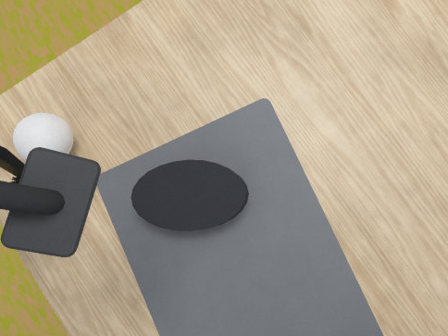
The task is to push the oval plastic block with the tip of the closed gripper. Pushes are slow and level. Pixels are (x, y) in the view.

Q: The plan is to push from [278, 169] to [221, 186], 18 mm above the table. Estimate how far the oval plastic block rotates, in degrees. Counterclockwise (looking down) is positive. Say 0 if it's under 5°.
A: 0
